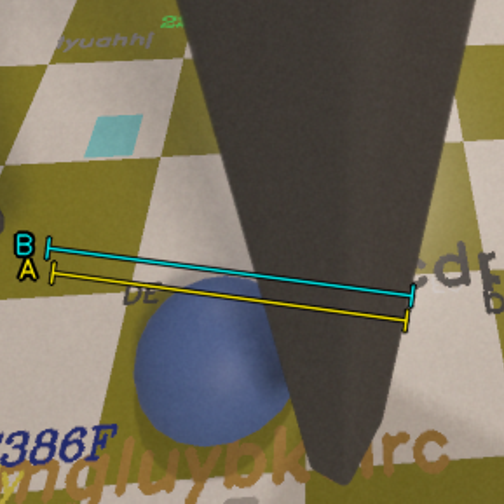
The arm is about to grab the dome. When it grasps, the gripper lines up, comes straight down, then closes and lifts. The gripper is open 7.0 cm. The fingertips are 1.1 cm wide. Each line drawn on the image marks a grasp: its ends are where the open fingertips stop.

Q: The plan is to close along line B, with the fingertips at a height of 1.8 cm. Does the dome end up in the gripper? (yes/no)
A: no
